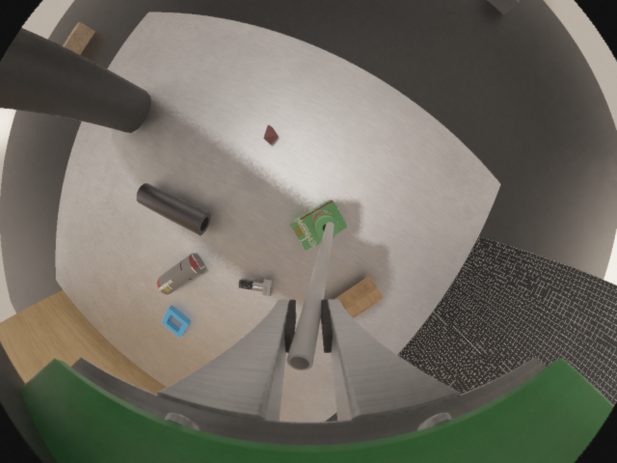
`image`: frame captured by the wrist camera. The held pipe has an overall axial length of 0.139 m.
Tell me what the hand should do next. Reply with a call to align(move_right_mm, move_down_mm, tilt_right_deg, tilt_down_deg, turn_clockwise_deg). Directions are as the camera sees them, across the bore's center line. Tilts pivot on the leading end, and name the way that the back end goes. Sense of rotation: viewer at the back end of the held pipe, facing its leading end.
align(-2.2, 2.5, 8, -6, 0)
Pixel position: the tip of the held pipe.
(329, 225)
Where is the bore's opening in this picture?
(327, 228)
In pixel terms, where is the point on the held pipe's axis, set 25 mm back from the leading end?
(328, 234)
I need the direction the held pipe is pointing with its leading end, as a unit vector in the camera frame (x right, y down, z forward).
[0.14, -0.27, 0.95]
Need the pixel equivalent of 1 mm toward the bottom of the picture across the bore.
1.2
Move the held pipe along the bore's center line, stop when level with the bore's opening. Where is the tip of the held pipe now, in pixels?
(329, 225)
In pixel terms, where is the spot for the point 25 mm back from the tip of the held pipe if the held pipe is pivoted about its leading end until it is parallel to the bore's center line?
(333, 230)
